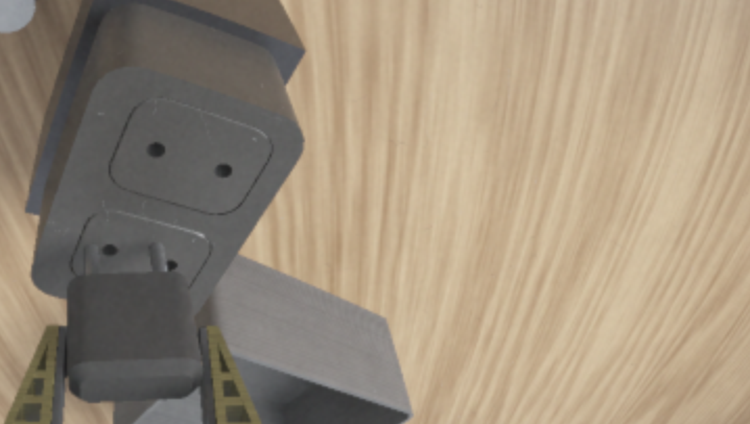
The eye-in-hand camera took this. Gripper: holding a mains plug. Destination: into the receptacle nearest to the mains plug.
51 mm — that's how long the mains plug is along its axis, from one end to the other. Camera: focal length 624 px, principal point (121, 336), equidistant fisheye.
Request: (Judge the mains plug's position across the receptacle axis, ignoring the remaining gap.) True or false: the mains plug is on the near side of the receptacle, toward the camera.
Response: True
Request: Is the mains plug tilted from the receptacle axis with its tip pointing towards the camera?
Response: No
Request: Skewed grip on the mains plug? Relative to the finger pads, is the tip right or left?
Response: Left
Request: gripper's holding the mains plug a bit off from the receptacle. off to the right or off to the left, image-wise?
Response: to the left
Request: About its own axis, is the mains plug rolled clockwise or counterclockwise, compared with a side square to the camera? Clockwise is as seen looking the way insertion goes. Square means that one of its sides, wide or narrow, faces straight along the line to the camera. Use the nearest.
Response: Clockwise
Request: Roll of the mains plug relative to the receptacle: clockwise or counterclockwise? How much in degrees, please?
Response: 18.2° counterclockwise
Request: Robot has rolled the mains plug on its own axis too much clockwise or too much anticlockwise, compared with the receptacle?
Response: anticlockwise
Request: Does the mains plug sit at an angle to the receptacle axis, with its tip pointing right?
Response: No
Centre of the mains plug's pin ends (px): (123, 247)
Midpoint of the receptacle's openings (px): (140, 258)
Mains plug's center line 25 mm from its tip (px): (129, 310)
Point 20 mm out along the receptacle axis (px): (140, 309)
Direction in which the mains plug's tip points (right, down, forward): [-0.06, -0.76, 0.64]
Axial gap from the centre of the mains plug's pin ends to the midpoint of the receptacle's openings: 1.0 mm
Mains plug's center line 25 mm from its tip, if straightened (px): (122, 312)
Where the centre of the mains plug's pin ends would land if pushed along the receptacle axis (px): (123, 244)
